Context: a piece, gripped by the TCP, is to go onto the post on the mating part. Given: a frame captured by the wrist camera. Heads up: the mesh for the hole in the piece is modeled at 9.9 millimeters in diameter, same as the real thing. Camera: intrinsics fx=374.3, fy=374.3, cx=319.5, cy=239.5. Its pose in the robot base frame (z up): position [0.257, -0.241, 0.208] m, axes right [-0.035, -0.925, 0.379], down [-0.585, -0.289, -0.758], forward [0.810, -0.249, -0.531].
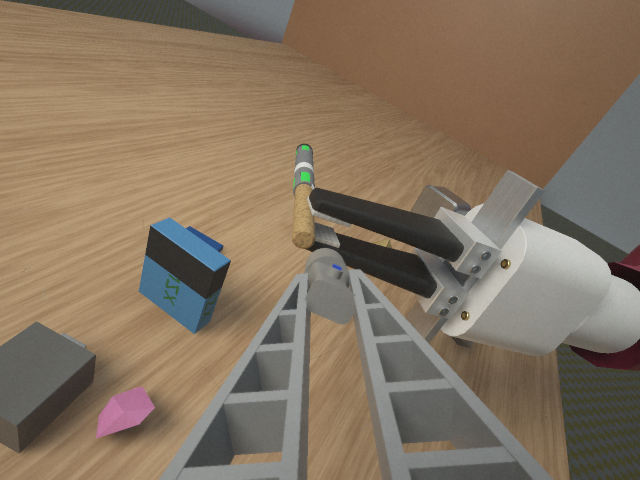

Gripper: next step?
Tilt the piece's rear end 21° to the far side, pivoting on its leading end. Move the piece 7.5 mm left. Then push it straight on.

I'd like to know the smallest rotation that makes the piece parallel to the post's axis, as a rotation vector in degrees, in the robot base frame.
[0, -19, 9]

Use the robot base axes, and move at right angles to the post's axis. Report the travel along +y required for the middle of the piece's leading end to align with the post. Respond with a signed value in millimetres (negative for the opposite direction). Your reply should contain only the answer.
+7.0

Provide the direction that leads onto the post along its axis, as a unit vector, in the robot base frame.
[0.99, -0.05, -0.13]

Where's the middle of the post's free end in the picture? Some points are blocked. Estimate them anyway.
(303, 239)

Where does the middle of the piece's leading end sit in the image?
(325, 267)

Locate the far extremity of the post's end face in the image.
(304, 247)

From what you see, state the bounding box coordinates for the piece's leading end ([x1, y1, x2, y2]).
[305, 248, 345, 287]

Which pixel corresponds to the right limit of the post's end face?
(312, 239)

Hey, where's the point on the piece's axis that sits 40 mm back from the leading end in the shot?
(330, 298)

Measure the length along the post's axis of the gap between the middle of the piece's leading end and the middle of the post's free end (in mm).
21.0 mm

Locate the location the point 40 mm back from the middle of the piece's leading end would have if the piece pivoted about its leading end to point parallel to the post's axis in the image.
(332, 351)

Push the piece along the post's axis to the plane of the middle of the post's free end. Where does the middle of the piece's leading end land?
(322, 239)
